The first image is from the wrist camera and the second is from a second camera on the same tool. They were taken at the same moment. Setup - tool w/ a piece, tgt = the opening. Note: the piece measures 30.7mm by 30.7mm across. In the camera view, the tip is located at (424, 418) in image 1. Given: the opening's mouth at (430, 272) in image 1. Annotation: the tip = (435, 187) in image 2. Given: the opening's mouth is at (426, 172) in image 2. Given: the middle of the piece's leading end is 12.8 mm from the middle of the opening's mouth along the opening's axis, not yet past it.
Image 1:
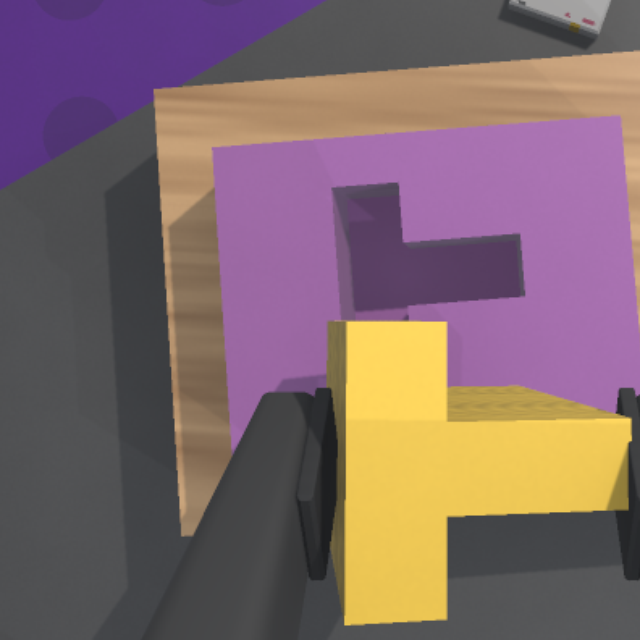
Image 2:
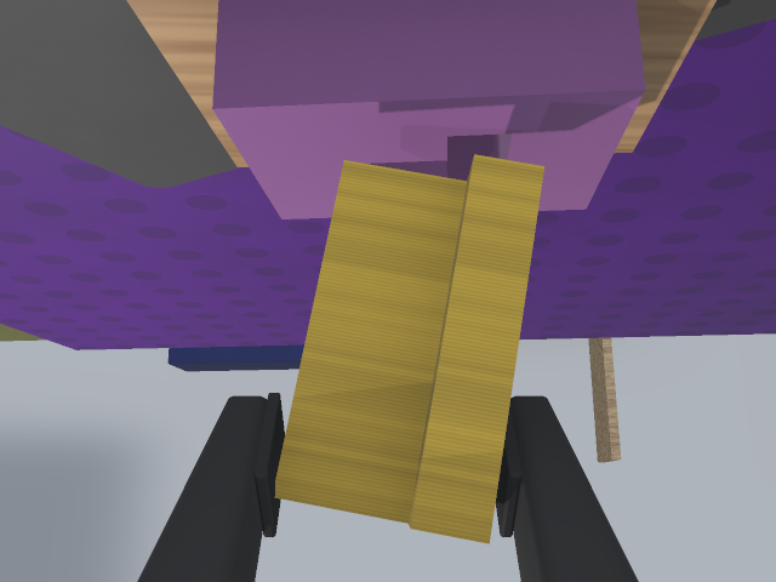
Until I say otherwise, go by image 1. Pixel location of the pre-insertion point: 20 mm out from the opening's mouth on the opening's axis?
(423, 268)
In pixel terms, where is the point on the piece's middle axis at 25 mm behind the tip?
(449, 436)
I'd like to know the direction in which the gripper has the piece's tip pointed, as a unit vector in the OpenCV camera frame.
[-0.18, 0.07, 0.98]
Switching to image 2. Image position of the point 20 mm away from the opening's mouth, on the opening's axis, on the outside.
(427, 267)
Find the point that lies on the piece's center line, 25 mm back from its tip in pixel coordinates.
(409, 331)
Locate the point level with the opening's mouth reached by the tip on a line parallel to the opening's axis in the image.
(433, 117)
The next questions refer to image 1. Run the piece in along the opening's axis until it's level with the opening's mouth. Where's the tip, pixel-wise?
(428, 409)
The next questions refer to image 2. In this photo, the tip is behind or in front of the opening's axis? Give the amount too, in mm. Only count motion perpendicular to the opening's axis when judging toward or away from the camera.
23 mm in front
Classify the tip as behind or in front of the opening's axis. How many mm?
23 mm in front
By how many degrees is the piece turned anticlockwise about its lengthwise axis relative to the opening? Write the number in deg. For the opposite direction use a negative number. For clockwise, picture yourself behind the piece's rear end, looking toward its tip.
-4
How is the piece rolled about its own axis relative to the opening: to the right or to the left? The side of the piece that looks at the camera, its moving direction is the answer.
Right
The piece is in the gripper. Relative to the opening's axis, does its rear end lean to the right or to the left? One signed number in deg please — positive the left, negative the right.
+11
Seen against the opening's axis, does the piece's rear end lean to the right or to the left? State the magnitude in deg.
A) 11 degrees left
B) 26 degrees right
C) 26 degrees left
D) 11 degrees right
A
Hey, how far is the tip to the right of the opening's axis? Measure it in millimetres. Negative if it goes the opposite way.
+2
